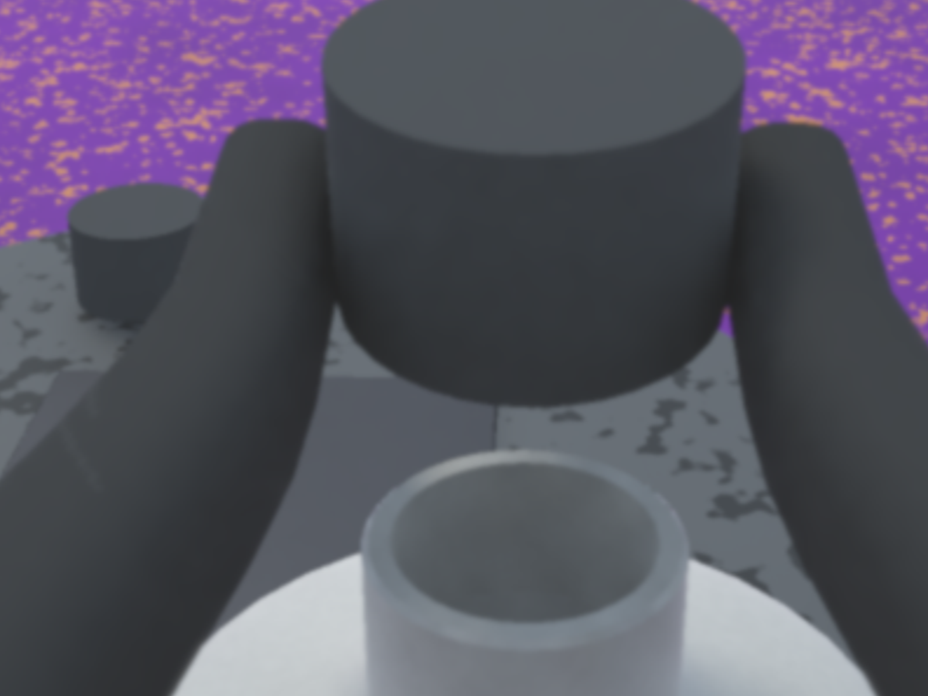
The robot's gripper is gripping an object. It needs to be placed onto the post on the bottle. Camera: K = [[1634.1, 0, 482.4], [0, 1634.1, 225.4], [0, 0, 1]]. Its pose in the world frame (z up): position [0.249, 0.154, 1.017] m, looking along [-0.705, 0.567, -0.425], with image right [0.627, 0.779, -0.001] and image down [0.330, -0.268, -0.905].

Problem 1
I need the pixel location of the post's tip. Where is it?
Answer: (524, 536)
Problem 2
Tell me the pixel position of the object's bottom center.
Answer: (531, 291)
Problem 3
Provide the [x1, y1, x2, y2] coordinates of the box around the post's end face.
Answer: [360, 447, 688, 644]
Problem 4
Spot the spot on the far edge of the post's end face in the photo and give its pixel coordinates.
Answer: (526, 447)
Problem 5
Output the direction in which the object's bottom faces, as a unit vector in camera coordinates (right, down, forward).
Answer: [0.01, 0.85, 0.52]
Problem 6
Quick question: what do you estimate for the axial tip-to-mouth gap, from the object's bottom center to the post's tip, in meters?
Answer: 0.0125 m
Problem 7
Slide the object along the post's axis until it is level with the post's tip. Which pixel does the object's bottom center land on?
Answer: (529, 465)
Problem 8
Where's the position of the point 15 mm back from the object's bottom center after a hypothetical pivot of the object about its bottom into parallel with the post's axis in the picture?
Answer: (534, 57)
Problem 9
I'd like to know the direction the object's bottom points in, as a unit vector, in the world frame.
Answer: [-0.08, 0.08, -0.99]
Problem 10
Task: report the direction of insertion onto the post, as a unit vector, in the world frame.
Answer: [0.00, 0.00, -1.00]
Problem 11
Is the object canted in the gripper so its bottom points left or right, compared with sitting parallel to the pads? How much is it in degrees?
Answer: 0°
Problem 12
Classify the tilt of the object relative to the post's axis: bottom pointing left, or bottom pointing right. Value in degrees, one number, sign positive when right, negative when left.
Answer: 0
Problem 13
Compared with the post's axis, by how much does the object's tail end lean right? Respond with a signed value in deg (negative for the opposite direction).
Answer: 0
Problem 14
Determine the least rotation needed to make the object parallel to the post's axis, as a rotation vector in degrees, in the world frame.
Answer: [-4, -5, 0]
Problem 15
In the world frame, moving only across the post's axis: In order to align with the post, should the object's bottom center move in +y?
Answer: No
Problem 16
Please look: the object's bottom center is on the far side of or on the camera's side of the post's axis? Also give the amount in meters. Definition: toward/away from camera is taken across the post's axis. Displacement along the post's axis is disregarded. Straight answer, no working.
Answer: Far side, 0.0076 m
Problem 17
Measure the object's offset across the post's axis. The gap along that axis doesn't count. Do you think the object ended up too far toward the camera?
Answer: No
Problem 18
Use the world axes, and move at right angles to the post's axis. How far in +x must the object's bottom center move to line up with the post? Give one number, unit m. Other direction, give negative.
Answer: 0.0056
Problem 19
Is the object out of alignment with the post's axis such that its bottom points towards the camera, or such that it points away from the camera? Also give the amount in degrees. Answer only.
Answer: Away, 6°
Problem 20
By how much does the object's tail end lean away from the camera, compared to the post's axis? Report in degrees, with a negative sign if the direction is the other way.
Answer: -6
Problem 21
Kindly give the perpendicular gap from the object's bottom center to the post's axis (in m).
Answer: 0.0076 m
